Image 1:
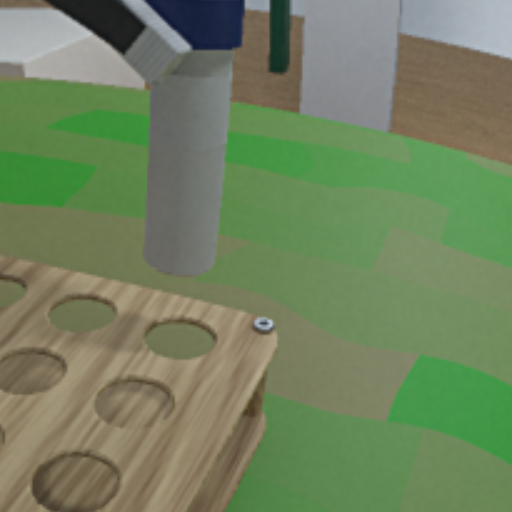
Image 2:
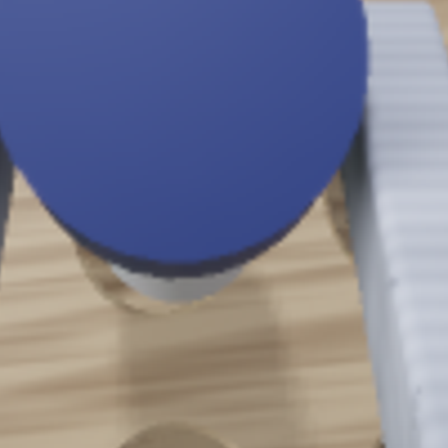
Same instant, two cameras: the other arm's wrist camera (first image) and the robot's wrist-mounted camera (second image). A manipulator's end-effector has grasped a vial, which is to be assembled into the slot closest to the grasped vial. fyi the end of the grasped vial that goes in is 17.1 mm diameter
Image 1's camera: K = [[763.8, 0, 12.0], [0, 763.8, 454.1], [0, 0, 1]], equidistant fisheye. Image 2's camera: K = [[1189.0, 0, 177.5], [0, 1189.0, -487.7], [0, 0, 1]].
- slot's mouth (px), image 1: [179, 336]
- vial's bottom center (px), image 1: [178, 261]
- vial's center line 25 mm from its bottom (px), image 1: [186, 164]
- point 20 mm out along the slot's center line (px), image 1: [181, 269]
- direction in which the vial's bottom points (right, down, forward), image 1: [0.05, 0.73, 0.68]
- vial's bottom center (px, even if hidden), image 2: [177, 198]
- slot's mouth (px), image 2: [158, 213]
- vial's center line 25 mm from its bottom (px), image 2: [177, 156]
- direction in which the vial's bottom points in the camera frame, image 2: [0.00, 0.60, 0.80]
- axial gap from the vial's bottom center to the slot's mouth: 22.9 mm
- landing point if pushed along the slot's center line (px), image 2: [170, 214]
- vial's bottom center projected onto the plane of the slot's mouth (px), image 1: [176, 339]
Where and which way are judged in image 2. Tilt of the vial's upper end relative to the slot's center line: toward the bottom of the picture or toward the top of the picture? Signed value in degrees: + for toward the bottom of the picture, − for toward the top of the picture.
-3
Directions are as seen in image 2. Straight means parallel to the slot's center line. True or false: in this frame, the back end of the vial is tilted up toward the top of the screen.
True
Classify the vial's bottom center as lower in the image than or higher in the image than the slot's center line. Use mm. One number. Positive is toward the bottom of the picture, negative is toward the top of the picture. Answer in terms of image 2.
0.1
